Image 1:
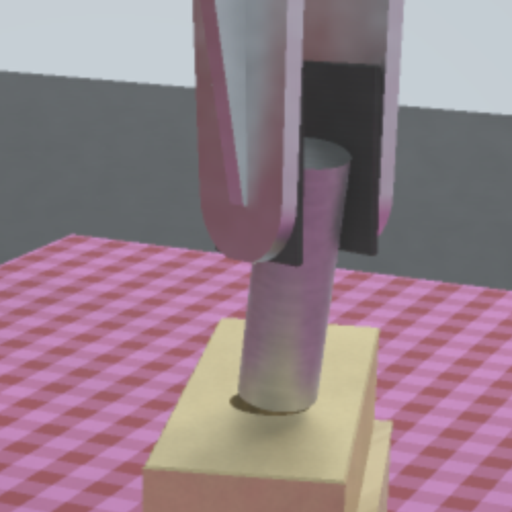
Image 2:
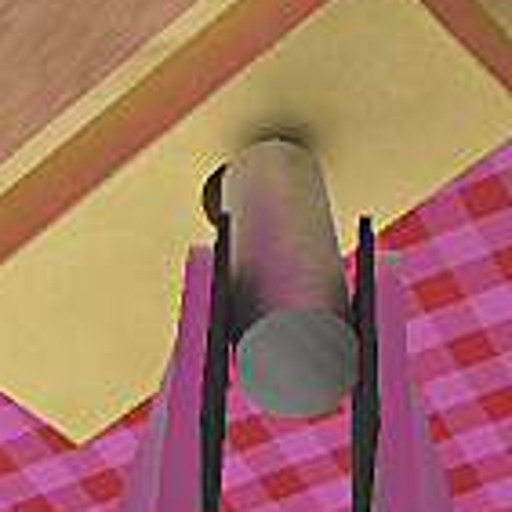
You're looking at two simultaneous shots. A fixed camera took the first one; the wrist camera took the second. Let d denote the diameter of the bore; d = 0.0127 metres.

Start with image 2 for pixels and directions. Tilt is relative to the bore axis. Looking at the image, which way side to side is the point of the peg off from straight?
Left
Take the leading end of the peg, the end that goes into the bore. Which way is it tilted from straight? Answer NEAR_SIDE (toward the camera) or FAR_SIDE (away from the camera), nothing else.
FAR_SIDE
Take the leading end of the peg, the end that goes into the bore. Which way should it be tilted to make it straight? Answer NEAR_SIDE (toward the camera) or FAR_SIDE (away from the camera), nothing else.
NEAR_SIDE
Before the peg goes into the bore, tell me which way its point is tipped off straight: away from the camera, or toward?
Away
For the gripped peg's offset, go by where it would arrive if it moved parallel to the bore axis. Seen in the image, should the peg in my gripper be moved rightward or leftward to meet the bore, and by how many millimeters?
Leftward, 2.2 mm
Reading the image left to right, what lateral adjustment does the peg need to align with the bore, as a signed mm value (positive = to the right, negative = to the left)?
-2.2 mm
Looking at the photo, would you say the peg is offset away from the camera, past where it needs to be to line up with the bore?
No
